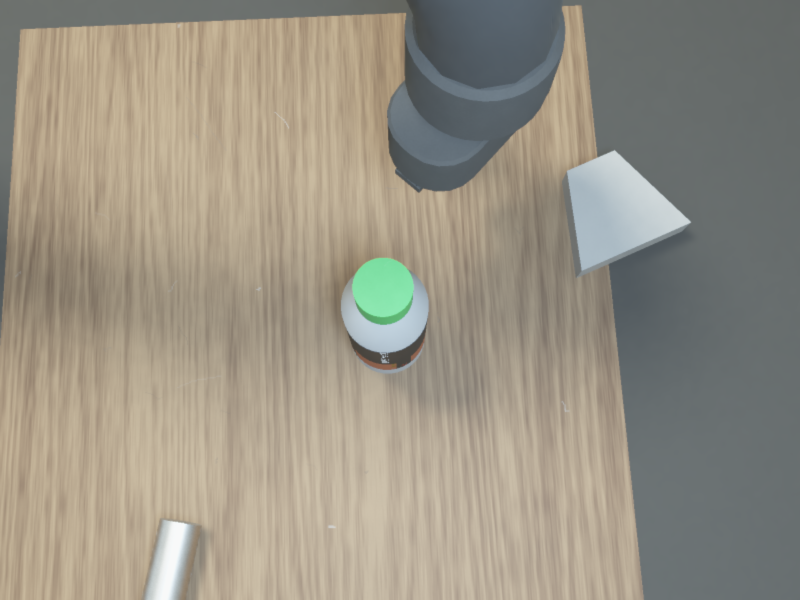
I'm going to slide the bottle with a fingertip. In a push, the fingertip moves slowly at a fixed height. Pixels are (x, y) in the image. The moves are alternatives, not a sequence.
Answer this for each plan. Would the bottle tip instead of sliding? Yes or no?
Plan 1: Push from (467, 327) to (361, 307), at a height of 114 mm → Yes
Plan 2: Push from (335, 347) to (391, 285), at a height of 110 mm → Yes
